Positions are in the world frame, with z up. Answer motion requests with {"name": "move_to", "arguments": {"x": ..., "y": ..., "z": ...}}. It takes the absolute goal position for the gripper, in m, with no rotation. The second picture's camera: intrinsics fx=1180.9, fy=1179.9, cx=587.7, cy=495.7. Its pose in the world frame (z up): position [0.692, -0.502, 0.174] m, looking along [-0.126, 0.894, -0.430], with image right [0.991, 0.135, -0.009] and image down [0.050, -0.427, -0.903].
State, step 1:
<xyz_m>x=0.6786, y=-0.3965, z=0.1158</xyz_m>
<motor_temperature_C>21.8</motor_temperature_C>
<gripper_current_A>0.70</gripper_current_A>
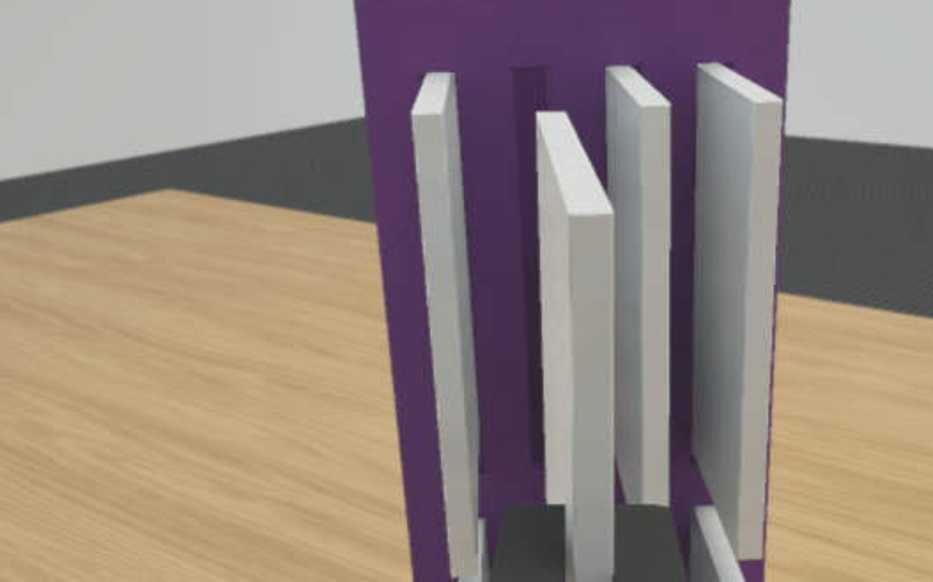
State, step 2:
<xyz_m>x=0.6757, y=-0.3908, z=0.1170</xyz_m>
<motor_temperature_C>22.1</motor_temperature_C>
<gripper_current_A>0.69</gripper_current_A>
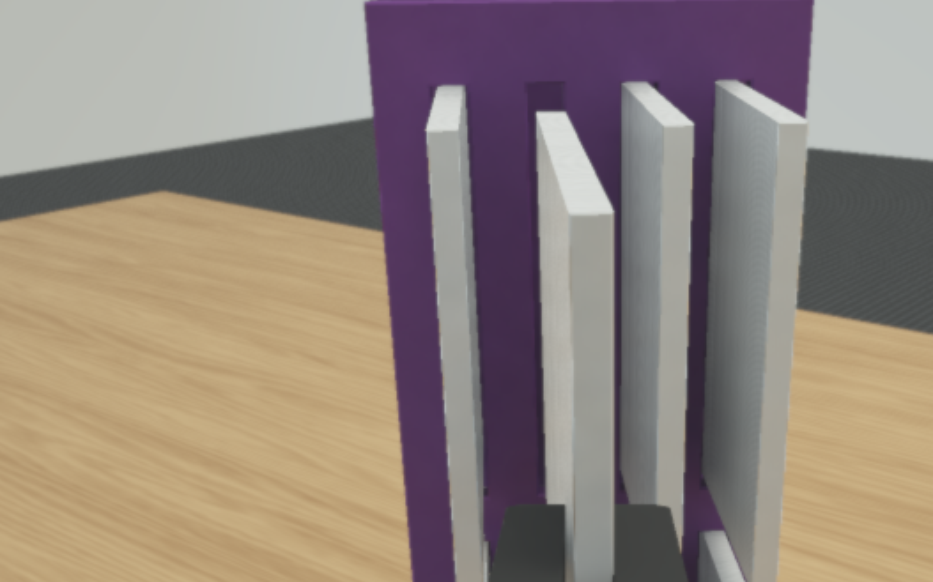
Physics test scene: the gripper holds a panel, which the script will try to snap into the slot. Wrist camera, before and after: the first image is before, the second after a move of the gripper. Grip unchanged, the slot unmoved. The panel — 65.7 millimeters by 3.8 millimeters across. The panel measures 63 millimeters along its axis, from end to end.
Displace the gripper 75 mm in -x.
{"name": "move_to", "arguments": {"x": 0.6007, "y": -0.3908, "z": 0.1170}}
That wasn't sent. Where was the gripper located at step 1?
x=0.6786, y=-0.3965, z=0.1158
